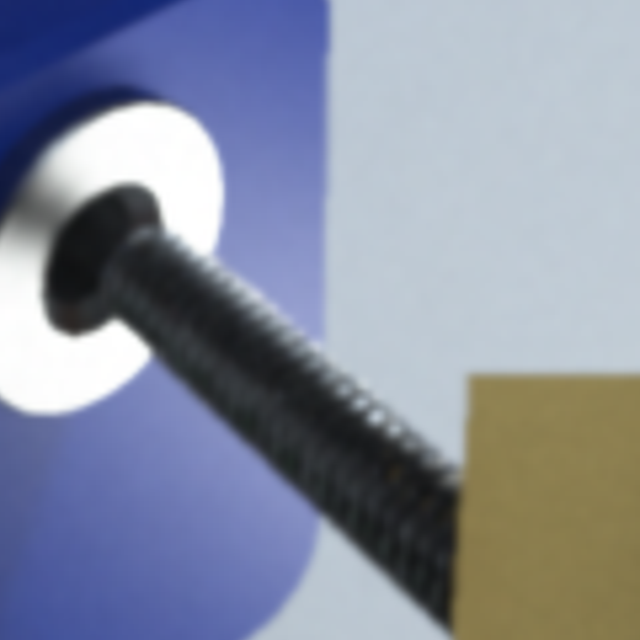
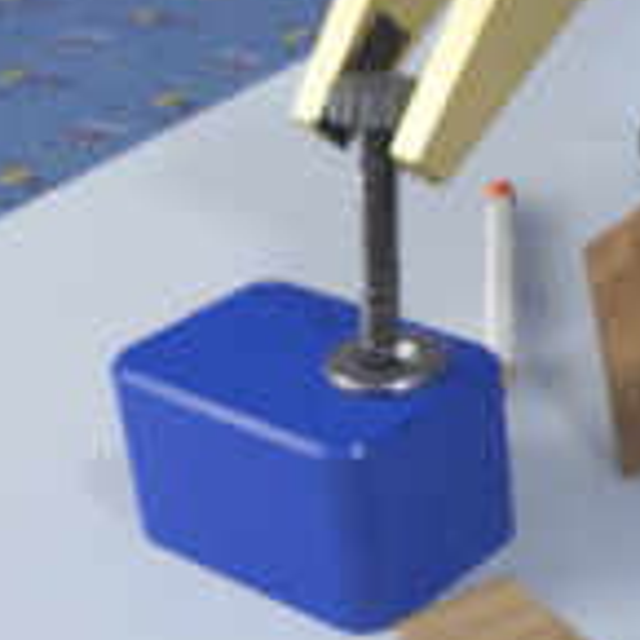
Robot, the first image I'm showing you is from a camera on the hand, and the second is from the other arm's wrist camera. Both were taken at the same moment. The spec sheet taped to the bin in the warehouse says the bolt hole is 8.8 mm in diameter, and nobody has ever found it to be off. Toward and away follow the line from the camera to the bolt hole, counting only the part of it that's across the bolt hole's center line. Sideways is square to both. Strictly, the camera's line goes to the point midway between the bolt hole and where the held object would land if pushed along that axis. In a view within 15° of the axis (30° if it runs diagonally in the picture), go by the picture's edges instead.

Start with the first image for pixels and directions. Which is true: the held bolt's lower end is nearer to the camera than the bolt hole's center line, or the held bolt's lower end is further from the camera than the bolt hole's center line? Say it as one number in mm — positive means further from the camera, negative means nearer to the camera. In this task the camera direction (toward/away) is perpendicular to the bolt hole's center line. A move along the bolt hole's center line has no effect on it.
0.7

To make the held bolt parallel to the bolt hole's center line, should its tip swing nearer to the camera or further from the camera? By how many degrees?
5.3° nearer

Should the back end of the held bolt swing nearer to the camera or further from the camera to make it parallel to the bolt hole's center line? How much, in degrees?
5.3° further

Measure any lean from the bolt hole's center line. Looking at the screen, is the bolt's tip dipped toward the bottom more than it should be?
No

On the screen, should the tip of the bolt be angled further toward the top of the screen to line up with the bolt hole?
No
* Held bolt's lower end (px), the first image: (143, 271)
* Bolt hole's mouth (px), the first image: (104, 259)
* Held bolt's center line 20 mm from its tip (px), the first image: (320, 430)
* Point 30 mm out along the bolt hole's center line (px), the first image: (428, 466)
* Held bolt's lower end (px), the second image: (381, 345)
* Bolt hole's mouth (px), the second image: (386, 356)
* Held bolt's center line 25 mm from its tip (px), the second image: (379, 220)
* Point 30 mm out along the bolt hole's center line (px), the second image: (369, 214)
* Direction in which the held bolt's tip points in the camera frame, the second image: [-0.03, 0.93, 0.36]
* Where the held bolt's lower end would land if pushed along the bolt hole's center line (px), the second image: (382, 358)
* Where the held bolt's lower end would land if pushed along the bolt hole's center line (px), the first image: (115, 253)
